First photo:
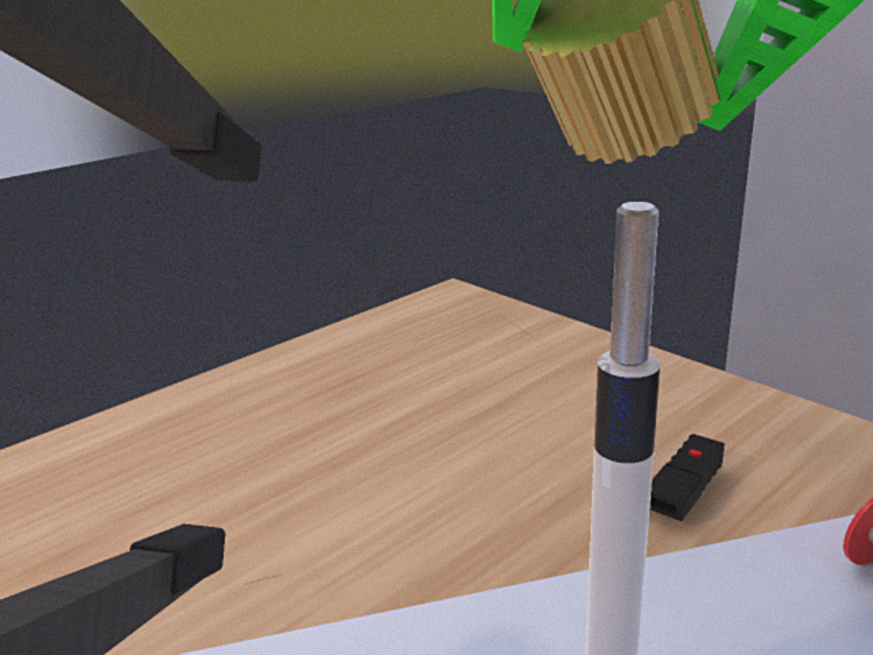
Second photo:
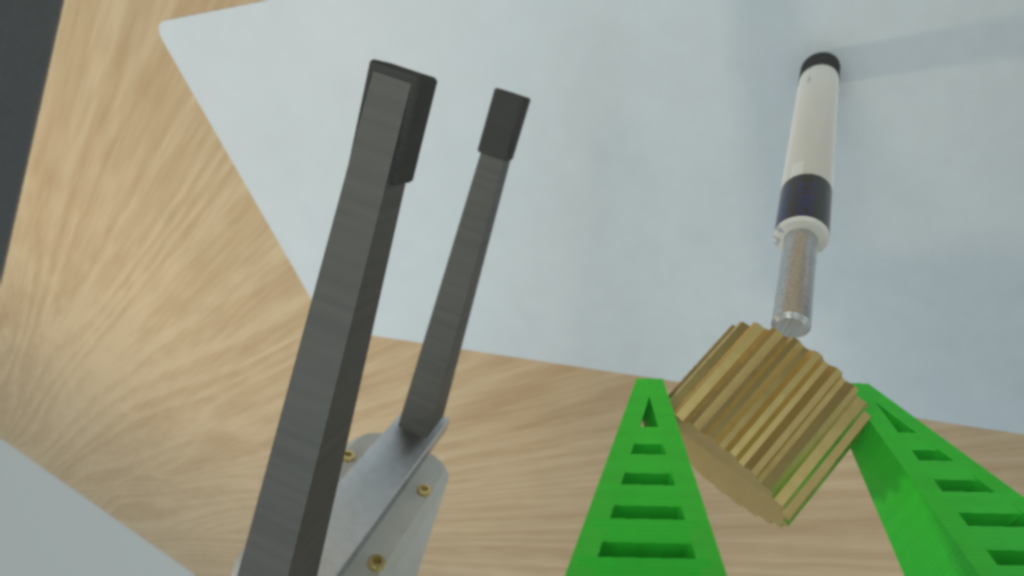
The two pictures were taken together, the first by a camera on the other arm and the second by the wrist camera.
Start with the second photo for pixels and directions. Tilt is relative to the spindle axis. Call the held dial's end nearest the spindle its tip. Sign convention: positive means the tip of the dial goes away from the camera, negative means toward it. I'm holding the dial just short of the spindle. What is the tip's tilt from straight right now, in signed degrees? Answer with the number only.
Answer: -16
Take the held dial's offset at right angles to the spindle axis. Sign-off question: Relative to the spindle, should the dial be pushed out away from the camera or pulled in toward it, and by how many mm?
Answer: Out away from the camera, 3 mm
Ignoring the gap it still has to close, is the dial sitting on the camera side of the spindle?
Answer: Yes
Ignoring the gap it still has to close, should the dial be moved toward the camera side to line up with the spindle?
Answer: No
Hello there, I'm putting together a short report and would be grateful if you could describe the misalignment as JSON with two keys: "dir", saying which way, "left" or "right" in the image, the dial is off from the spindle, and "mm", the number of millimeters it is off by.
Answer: {"dir": "right", "mm": 1}
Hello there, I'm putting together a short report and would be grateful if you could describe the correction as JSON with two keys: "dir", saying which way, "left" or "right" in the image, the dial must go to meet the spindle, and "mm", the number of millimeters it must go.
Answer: {"dir": "left", "mm": 1}
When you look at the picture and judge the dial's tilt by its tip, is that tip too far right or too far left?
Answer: The tip is too far right.
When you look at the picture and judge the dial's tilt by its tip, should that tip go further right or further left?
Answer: The tip should go further left.
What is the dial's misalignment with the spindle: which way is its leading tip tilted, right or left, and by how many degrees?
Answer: Right, 28 degrees
